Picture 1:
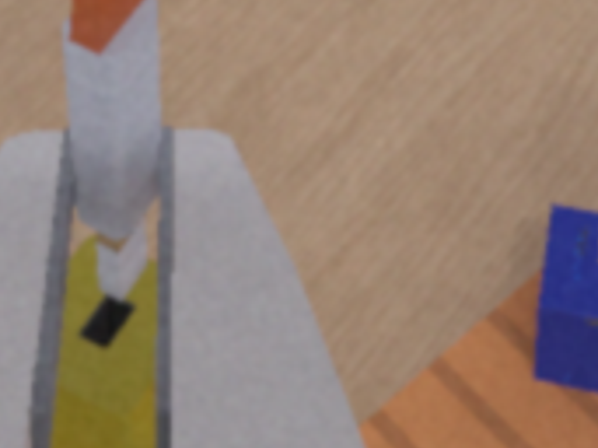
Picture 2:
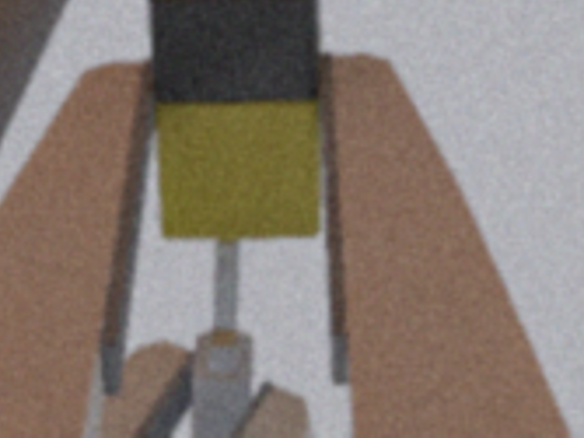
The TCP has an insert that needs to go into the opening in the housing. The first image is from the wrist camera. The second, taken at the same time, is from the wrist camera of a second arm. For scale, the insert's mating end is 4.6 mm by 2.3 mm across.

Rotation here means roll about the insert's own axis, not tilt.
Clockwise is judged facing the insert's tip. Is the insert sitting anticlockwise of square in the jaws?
yes

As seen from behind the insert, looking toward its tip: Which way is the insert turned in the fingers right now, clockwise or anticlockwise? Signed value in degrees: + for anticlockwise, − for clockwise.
-31
